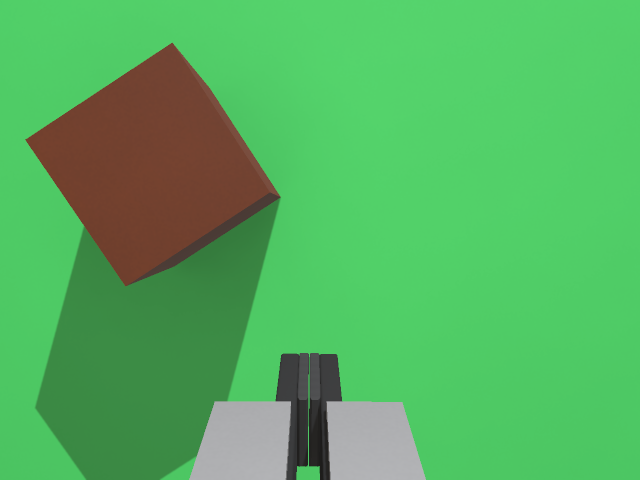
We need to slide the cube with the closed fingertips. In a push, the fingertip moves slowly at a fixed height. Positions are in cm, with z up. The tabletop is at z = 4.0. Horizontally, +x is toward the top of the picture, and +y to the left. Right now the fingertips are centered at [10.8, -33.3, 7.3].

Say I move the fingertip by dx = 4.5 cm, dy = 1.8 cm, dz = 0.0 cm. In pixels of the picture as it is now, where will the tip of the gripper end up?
[234, 195]

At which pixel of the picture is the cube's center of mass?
[173, 173]

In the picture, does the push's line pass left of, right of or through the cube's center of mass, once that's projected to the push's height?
Right of it

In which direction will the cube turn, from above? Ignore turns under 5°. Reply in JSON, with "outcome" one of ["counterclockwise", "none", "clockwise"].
{"outcome": "counterclockwise"}

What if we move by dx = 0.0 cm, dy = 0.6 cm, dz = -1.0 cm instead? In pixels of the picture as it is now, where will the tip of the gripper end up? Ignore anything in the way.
[288, 370]
